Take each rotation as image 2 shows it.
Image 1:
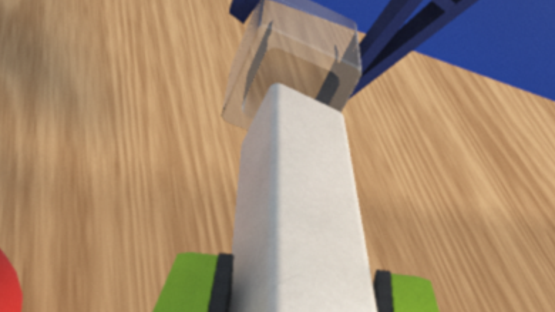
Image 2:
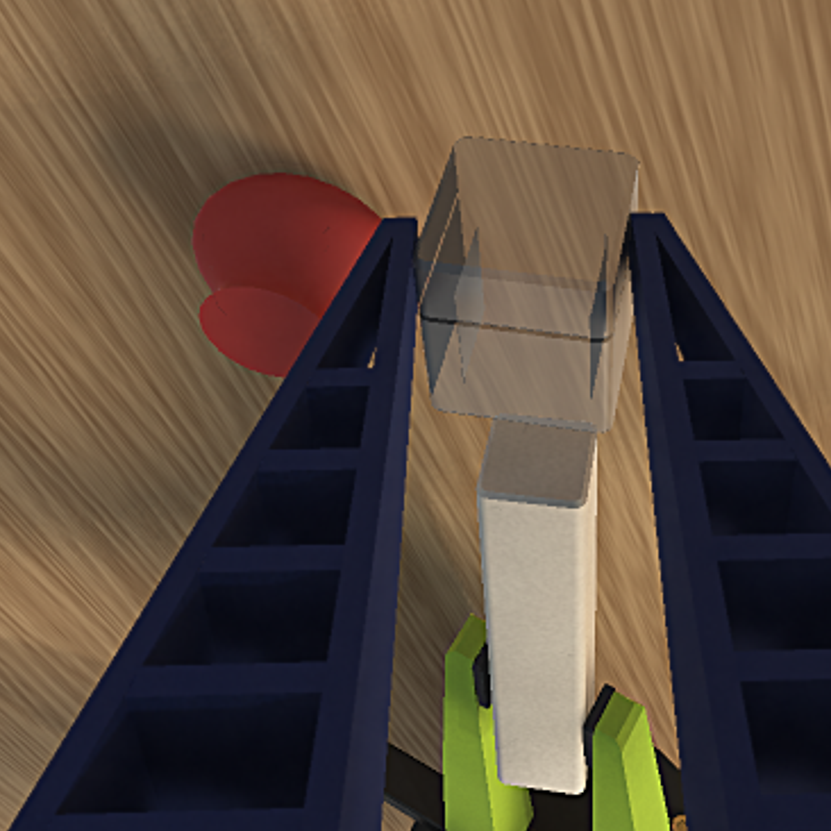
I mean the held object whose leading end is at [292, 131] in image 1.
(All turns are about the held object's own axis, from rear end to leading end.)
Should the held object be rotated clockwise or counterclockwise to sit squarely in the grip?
Clockwise
